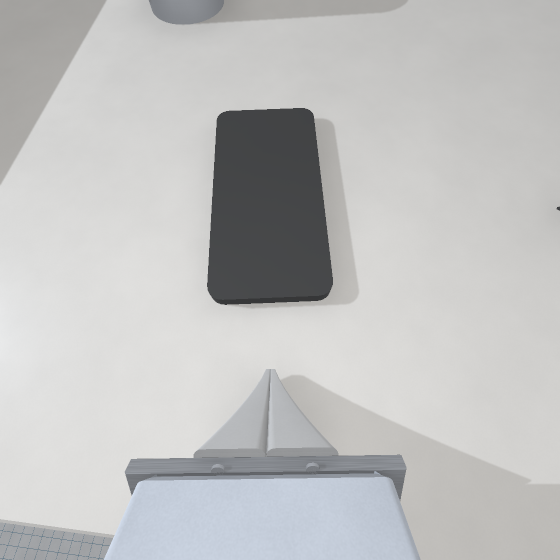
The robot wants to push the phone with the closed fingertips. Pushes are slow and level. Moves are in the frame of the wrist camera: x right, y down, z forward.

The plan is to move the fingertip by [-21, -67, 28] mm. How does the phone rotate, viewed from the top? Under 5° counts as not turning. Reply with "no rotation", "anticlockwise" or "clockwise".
clockwise
